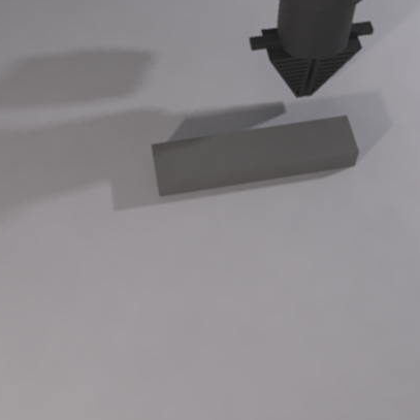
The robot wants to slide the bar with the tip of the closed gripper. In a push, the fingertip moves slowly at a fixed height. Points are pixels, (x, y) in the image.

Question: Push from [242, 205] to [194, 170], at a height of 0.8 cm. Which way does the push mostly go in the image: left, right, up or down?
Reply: left

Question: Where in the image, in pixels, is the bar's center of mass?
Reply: [254, 155]

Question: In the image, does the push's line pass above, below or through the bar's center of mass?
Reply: Below it

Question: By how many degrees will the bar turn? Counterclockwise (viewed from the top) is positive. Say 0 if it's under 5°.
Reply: -14
